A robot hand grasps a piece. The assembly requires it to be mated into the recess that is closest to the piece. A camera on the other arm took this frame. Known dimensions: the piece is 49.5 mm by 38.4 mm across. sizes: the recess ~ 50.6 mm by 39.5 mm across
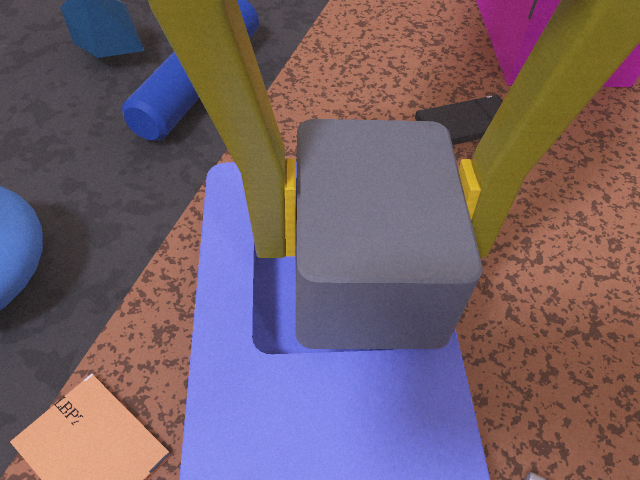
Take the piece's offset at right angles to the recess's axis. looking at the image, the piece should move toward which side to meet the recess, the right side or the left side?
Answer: the left side
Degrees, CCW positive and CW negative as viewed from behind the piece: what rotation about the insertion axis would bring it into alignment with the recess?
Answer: 2°
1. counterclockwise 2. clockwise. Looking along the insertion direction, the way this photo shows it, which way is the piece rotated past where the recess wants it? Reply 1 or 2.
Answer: 2
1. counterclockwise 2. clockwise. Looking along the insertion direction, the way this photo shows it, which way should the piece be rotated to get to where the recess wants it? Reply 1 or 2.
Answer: 1
